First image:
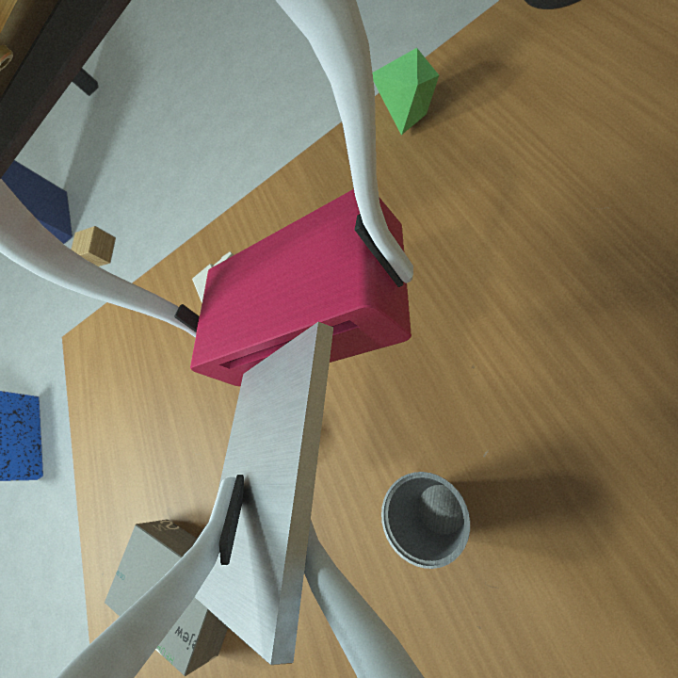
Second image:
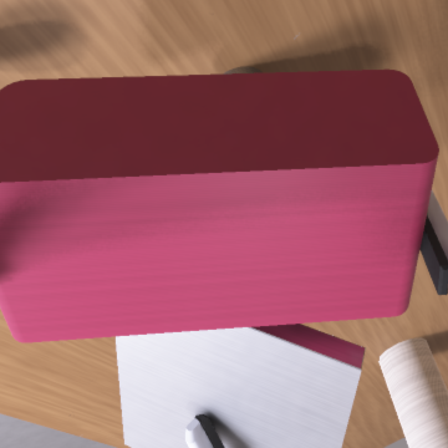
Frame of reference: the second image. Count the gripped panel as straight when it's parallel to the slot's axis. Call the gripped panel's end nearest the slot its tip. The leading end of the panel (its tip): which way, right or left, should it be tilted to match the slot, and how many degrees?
Left, 5°

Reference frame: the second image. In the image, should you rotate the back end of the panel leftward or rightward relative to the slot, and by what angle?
Rightward, 5°

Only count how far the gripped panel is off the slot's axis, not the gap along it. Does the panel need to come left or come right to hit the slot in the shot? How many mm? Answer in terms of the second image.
Left, 1 mm

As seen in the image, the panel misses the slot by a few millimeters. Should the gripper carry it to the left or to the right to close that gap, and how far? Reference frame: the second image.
To the left, 1 mm

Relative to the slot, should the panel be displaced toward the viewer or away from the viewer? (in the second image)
Away from the viewer

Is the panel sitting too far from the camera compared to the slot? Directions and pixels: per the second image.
No

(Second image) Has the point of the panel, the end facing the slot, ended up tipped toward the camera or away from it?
Away from it

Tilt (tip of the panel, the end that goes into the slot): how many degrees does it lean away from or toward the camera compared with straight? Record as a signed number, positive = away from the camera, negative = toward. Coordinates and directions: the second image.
2°

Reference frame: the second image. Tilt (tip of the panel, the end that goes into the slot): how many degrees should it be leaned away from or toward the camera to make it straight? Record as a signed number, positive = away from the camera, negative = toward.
-2°
